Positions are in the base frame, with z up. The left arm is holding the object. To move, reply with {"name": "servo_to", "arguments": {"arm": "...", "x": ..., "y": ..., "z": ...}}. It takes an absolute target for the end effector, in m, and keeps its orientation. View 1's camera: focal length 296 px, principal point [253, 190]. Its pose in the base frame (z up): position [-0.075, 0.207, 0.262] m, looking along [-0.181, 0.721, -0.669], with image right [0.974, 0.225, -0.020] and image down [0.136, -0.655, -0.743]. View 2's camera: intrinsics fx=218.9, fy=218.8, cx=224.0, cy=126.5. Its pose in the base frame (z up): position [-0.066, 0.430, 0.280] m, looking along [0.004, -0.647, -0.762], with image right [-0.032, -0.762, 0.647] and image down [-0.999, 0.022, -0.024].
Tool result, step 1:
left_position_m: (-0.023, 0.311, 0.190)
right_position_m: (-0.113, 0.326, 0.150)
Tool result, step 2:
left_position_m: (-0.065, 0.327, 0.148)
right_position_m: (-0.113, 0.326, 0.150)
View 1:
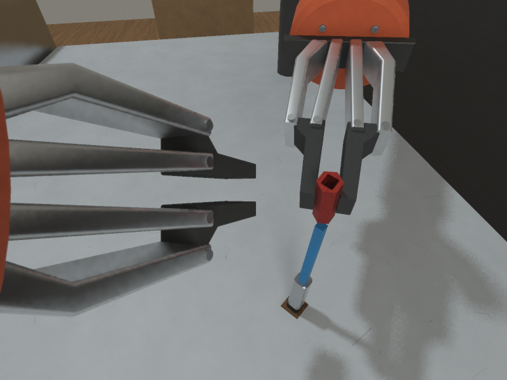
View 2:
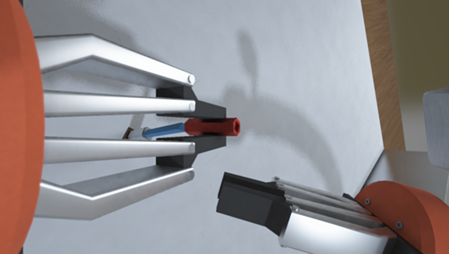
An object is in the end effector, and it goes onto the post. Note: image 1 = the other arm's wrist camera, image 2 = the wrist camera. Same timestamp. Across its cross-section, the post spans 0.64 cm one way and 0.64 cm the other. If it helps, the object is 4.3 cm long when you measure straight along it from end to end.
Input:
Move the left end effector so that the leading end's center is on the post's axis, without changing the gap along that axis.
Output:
{"name": "servo_to", "arguments": {"arm": "left", "x": -0.064, "y": 0.326, "z": 0.148}}
